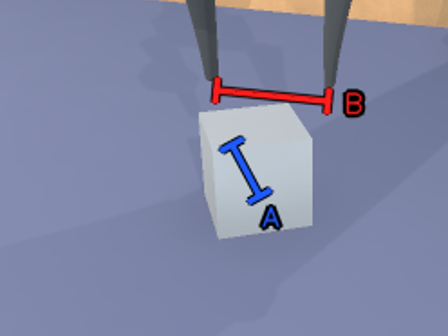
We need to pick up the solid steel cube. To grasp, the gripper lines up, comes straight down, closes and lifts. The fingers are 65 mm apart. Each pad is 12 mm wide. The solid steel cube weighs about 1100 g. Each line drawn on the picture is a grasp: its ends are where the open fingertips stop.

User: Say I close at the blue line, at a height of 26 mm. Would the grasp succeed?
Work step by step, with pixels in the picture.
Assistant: Open fingertips: (232, 144) and (259, 196)
Way in: clear.
The fingers overlap it by 25 mm from their tips.
Width at the pads: 51 mm
Once gripped, the pads press on it head-on.
Weight: about 1100 g
Center of mass: (254, 168), 6 mm horizontally from the middle of where it's gripped
The pads can hold that.
Answer: Yes
